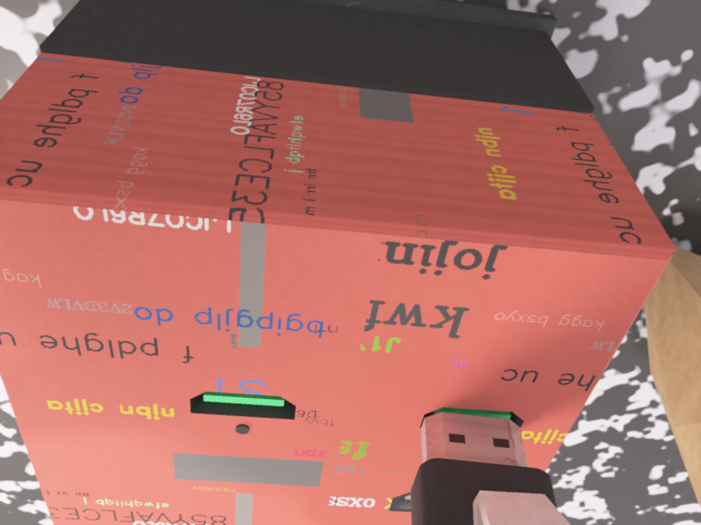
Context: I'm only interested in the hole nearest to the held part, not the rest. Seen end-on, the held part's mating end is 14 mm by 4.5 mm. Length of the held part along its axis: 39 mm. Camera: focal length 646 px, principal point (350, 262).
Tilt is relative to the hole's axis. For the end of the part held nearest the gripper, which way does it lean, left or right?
left
